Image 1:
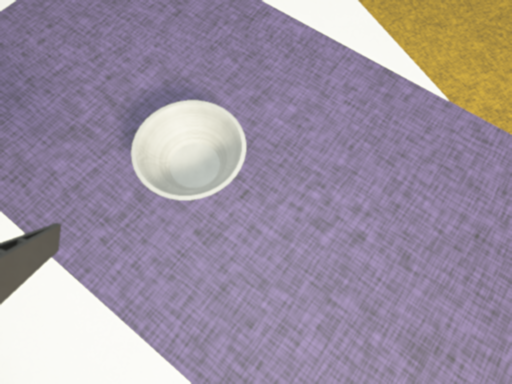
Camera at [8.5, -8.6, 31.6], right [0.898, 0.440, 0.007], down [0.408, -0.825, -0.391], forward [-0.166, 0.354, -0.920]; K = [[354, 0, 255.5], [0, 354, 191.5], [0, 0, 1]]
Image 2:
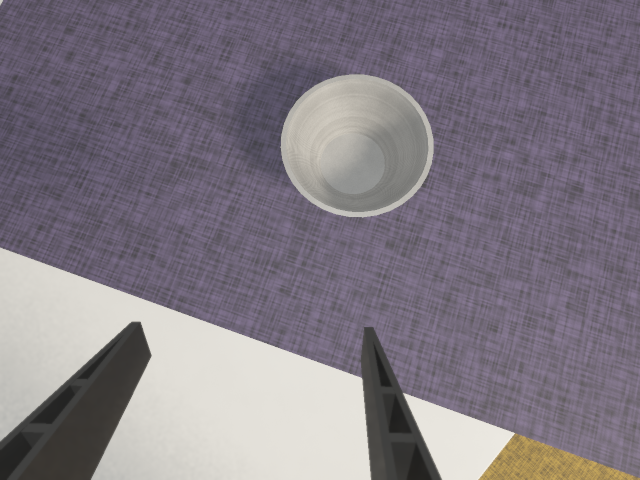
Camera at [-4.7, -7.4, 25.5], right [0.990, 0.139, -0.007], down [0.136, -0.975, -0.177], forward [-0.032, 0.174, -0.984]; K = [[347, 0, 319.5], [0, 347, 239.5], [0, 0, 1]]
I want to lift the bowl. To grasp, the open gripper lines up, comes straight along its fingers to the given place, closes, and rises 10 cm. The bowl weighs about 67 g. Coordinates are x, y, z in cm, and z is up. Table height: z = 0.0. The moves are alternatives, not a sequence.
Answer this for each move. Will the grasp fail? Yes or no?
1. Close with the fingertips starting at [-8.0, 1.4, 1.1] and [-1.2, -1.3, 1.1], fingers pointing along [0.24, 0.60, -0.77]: Yes
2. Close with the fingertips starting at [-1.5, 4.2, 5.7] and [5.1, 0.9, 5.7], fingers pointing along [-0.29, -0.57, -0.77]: Yes
